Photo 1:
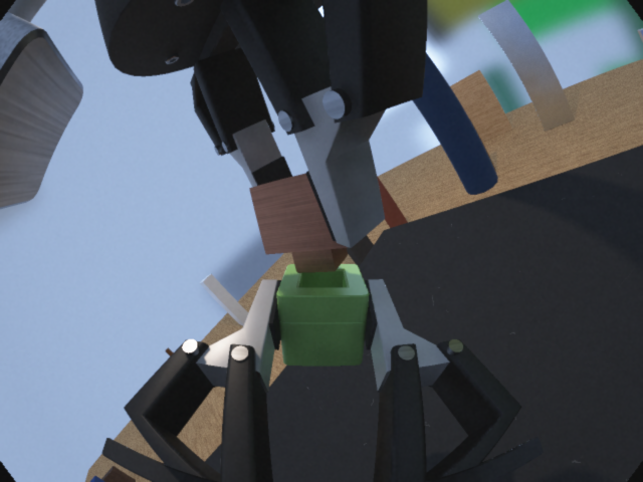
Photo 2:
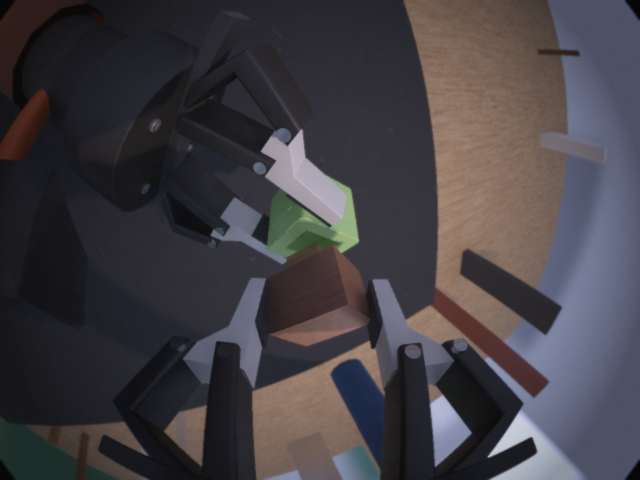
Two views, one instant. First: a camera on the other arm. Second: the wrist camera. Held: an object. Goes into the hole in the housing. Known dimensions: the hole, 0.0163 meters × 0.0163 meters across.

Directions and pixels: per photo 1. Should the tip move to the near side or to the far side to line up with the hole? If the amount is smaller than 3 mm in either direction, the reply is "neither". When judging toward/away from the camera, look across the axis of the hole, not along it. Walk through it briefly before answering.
Photo 1: tip at [323, 264], hole at [322, 277]
Photo 2: tip at [310, 257], hole at [311, 246]
Let g be the gap along the axis, d the offset away from photo 1's camera, and s the offset to the right in photo 1
s ≈ 0.2 mm
In photo 1 it looks 4.6 mm out along the axis: 0.92 g + 0.39 d = 4.6
In photo 2 it looks -0.6 mm across the axis (right is positive): 0.81 d - 0.59 s = -0.6
Solving: g = 5.3 mm, d = -0.6 mm
So: neither

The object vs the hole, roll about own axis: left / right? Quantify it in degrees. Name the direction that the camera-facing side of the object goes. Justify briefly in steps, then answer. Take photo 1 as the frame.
Across its tip, its midline runs from [306, 265] to [341, 263]
Matched to the hole, that would run from [304, 268] to [342, 260]
So it's rolled about 22° left
So: 22° left

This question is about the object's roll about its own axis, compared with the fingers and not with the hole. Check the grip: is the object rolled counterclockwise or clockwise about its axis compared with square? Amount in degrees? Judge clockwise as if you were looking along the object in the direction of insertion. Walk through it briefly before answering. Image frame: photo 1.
Across its tip, its midline runs from [306, 265] to [341, 263]
Square in the fingers, that would run from [313, 261] to [335, 267]
So it's rolled about 32° counterclockwise
So: 32° counterclockwise

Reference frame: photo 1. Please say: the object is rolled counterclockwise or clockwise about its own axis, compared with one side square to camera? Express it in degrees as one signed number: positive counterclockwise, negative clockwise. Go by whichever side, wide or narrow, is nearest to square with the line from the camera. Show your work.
Across its tip, its midline runs from [306, 265] to [341, 263]
Square to the camera, that would run from [304, 268] to [342, 260]
So it's rolled about 26° clockwise
So: -26

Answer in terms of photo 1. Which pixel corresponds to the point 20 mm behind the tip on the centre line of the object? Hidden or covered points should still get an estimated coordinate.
[311, 209]

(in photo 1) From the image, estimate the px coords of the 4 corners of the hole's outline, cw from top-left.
[302, 269], [343, 269], [347, 286], [298, 286]

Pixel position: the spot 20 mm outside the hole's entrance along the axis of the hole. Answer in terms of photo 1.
[322, 223]

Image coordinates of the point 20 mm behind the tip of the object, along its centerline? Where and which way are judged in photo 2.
[318, 299]

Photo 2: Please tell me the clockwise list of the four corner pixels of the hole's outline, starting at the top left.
[285, 249], [306, 231], [338, 243], [315, 259]

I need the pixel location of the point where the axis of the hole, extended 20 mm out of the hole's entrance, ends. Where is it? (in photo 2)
[312, 290]

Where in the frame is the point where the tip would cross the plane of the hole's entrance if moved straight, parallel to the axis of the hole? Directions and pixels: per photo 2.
[310, 246]

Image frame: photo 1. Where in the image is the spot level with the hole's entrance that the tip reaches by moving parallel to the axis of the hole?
[323, 278]
